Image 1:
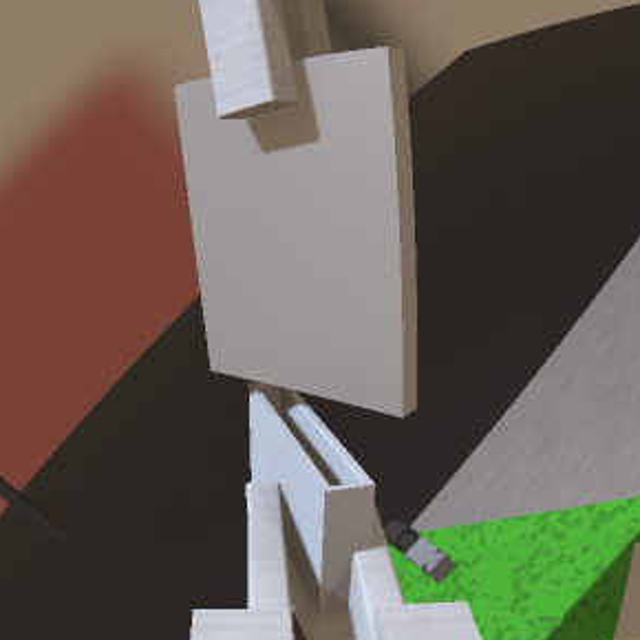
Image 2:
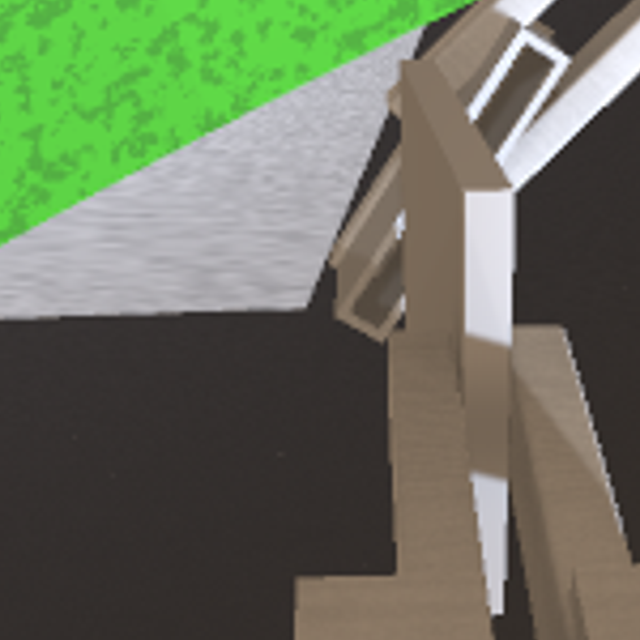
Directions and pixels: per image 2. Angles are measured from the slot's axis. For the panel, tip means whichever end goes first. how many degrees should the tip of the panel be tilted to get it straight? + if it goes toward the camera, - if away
-3.1°
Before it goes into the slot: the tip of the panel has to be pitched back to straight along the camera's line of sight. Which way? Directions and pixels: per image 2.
Away from the lens
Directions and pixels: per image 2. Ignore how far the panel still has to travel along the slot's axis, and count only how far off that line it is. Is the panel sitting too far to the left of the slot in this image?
Yes
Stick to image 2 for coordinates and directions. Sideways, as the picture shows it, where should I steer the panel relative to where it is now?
Further right
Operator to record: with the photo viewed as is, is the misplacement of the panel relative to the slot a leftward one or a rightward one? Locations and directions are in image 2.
Leftward
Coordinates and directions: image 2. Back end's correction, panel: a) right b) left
b
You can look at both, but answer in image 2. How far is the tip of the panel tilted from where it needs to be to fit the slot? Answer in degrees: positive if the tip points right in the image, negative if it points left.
-3.1°
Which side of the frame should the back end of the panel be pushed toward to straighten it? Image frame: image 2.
Left
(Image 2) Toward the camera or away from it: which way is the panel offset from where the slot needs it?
Away
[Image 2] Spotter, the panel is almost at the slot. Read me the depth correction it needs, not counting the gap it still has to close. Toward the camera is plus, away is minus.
+3 mm
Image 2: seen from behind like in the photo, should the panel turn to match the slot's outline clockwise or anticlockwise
clockwise
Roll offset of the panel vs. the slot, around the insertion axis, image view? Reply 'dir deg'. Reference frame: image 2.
ccw 33.2
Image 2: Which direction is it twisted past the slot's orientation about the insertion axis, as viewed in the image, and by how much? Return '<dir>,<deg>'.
counterclockwise,33.2
